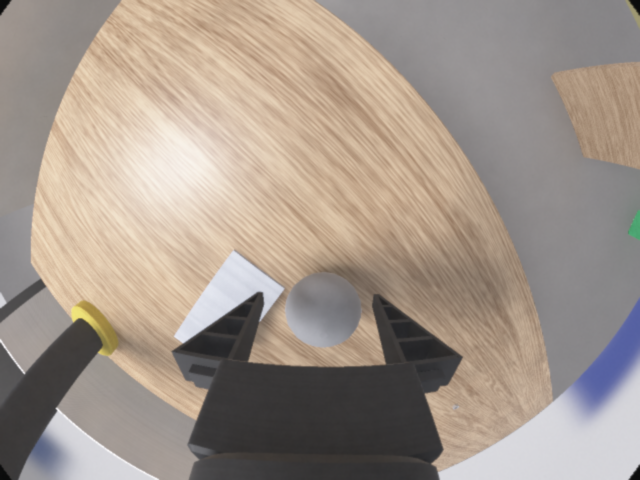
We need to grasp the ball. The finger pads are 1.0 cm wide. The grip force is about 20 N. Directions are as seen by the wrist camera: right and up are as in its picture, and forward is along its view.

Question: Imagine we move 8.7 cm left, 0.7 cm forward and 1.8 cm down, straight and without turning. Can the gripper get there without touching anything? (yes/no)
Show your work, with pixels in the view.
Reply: Path of the gripper's tip: [318, 300] to [199, 315]
Height above the table: 4.8 cm to 4.8 cm
After 1.8 cm, a finger hits the ball at [345, 311].
Answer: no

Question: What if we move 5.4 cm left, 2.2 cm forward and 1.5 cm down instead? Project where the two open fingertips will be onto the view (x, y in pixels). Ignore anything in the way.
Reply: [205, 305] and [292, 312]

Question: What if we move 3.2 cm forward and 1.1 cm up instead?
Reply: [272, 274] and [364, 276]

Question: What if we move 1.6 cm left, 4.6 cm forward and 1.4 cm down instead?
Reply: [258, 301] and [341, 303]

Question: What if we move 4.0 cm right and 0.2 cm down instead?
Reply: [325, 301] and [428, 299]
